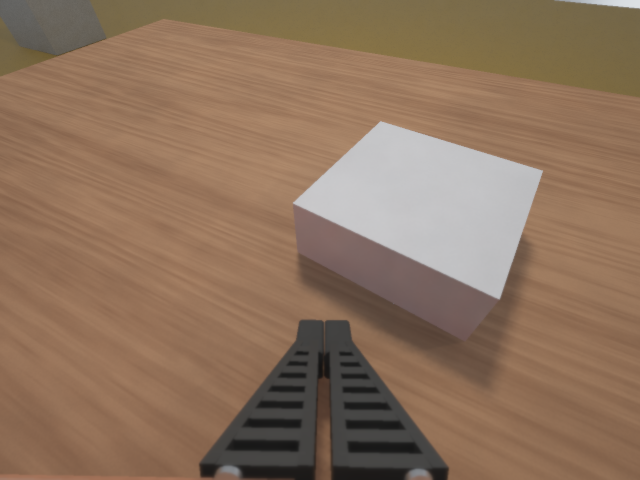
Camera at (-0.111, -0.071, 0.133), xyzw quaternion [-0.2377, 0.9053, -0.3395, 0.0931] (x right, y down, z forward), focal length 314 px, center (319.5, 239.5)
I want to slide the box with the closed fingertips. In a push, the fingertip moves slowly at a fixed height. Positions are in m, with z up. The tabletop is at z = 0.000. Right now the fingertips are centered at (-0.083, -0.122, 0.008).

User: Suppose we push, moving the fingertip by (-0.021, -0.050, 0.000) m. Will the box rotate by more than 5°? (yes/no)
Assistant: yes
